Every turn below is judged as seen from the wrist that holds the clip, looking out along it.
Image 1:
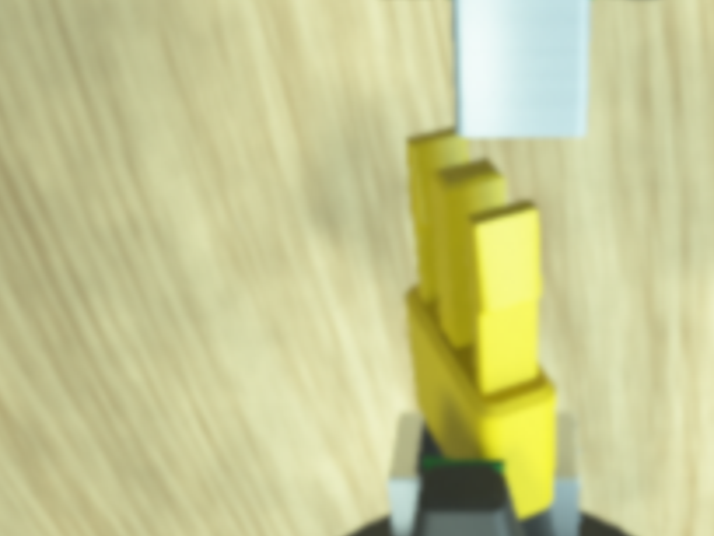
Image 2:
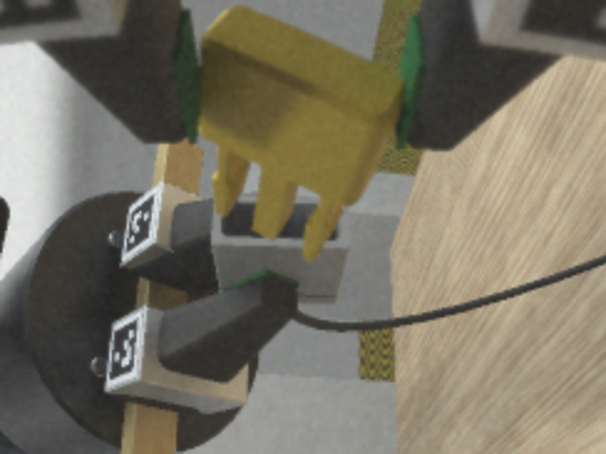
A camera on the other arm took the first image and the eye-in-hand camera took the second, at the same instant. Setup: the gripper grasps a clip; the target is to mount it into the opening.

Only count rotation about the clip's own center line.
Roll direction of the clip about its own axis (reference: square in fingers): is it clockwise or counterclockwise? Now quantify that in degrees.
26.2 degrees clockwise
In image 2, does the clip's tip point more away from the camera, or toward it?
Away
